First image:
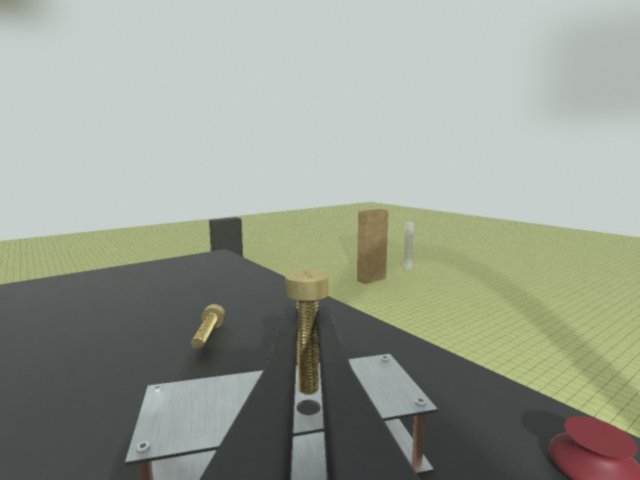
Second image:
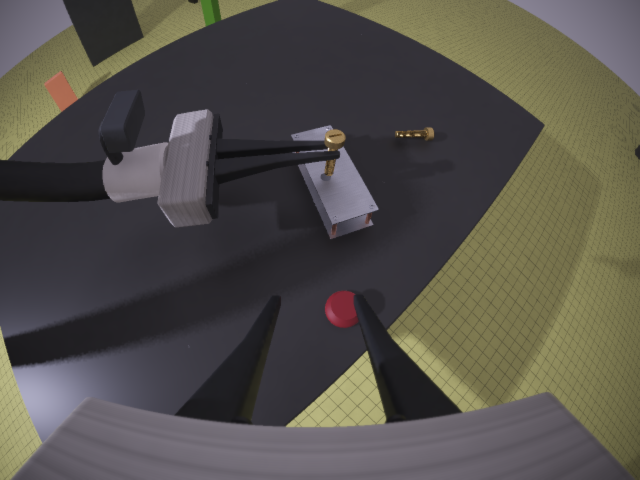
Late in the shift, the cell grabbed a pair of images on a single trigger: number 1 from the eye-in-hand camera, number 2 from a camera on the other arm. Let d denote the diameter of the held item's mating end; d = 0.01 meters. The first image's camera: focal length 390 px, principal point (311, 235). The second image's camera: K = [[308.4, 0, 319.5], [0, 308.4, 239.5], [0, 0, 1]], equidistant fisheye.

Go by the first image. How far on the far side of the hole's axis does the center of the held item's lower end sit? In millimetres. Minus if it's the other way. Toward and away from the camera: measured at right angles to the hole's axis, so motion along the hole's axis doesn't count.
3.0
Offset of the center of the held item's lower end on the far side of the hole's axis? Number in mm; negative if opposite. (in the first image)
3.0
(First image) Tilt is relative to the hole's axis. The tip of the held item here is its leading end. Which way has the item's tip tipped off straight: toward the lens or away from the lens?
Toward the lens, by 4°.
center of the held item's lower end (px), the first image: (308, 389)
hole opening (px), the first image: (308, 407)
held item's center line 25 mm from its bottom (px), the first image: (307, 338)
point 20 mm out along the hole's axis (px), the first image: (308, 367)
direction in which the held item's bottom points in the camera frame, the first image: [0.01, 0.99, 0.14]
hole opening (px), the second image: (325, 177)
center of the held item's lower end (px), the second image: (328, 172)
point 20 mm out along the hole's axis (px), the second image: (326, 165)
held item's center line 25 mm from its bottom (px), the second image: (331, 156)
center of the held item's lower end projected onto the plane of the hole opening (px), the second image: (328, 176)
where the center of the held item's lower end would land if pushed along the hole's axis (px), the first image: (308, 403)
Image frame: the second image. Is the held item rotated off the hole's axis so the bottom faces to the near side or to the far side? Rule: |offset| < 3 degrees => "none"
none
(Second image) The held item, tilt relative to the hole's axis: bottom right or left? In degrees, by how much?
4 degrees left
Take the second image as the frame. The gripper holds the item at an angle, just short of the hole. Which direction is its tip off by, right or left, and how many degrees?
Left, 4 degrees
